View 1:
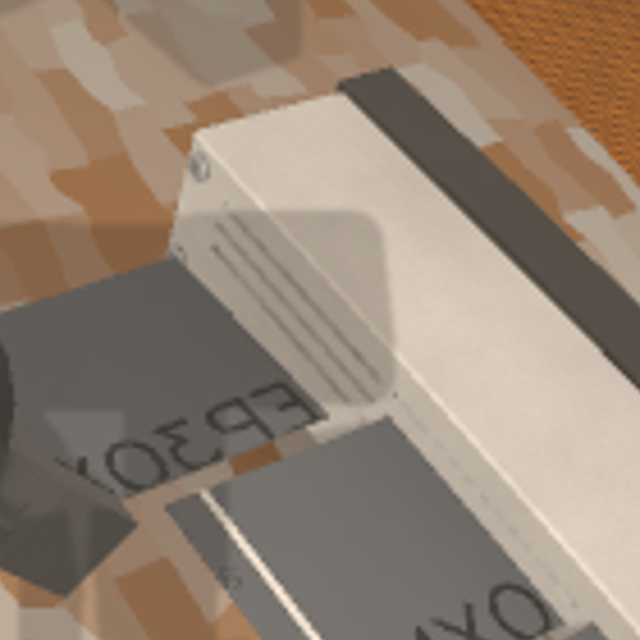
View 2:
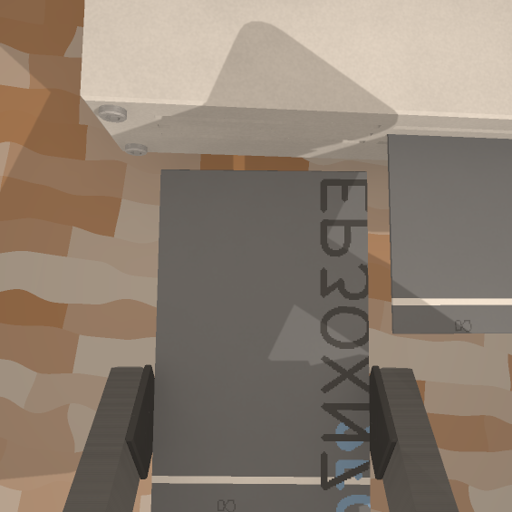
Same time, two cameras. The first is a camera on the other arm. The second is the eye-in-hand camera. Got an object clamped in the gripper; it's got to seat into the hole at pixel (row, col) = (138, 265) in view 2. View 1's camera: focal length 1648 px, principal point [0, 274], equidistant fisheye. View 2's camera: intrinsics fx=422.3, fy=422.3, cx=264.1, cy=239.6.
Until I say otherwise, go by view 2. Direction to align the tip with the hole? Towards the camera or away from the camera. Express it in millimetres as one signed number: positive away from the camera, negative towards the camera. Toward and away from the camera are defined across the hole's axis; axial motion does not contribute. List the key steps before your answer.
View 2: tip at [264, 170], hole at [265, 138]
View 1: tip at [249, 333], hole at [285, 330]
Let g be the gap along the axis, d the offset away from view 2's camera, and s the offset to the right in view 2
s ≈ -0.3 mm
In view 2 it looks 8.2 mm out along the axis: 0.94 g + 0.33 d = 8.2
In view 1 it looks -1.9 mm across the axis (down is positive): 0.66 d + 0.75 s = -1.9
Solving: g = 9.6 mm, d = -2.5 mm
=> 2.5
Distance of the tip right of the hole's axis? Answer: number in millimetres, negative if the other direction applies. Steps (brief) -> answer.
Tip at [264, 170], hole at [265, 138]
Gap along the axis ≈ 9.6 mm
Pushed straight in, it lands at [264, 135]
Its miss has a component of 1.2 px left
Scale that way ≈ 3.73 px/mm
Offset = 1.2 / 3.73 = 0.3 mm
=> -0.3
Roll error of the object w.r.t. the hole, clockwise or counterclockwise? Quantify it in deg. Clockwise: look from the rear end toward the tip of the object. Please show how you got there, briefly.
Across its tip, its midline runs from [166, 169] to [361, 171]
Matched to the hole, that would run from [164, 167] to [358, 173]
So it's rolled about 5° counterclockwise
=> Counterclockwise, 5°
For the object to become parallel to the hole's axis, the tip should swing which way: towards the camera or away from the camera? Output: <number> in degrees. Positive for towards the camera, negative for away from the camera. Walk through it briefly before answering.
Tip at [264, 170]
50 mm back along its center line: [262, 364]
If it were straight, that would be at [263, 365]
The difference has a component of 0.9 px away from the camera
At about 0.77 px/mm, that's 0.9 / 0.77 = 1.2 mm
Its rear end leans asin(1.2 / 50) = 1° that way, so its tip points towards the camera
=> -1
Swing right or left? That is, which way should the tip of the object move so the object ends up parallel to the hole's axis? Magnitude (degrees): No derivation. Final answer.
0°
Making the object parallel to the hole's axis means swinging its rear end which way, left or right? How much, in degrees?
0°
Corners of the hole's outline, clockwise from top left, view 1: [213, 242], [365, 418], [363, 425], [211, 249]
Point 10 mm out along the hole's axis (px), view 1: [246, 344]
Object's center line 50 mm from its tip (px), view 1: [32, 410]
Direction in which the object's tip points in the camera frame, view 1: [0.88, -0.28, 0.39]
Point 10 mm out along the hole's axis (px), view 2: [265, 174]
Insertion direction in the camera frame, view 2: [0.00, -0.99, 0.10]
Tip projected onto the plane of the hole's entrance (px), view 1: [286, 319]
